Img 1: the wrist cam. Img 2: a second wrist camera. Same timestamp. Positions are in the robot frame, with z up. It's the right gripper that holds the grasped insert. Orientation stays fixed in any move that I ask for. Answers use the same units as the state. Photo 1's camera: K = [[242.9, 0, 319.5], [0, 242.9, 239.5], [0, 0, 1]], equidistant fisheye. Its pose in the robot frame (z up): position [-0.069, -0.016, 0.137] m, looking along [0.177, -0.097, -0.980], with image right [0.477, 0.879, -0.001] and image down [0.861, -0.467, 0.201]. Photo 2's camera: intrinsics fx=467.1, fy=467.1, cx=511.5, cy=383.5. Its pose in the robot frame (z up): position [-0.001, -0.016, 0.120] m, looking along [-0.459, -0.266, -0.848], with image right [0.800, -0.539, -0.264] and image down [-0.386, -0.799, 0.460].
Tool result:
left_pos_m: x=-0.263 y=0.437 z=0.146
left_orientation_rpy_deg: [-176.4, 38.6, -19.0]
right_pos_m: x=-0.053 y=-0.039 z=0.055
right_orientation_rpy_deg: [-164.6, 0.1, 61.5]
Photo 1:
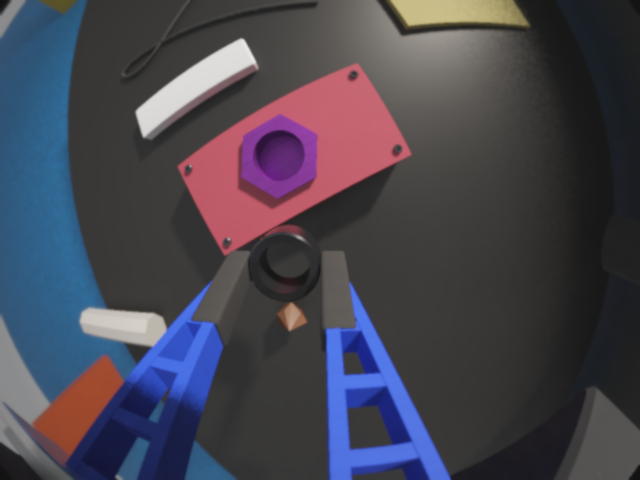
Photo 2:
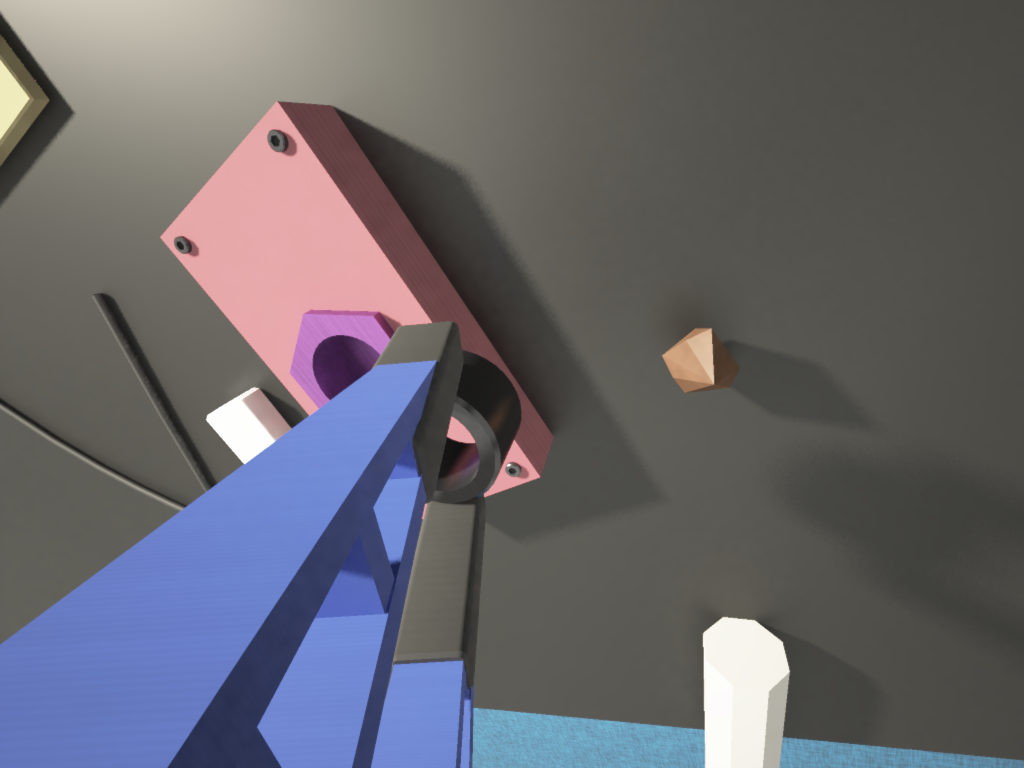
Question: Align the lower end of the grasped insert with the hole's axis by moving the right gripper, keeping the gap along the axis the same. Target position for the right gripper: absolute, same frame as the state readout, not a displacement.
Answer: x=-0.093 y=-0.026 z=0.055
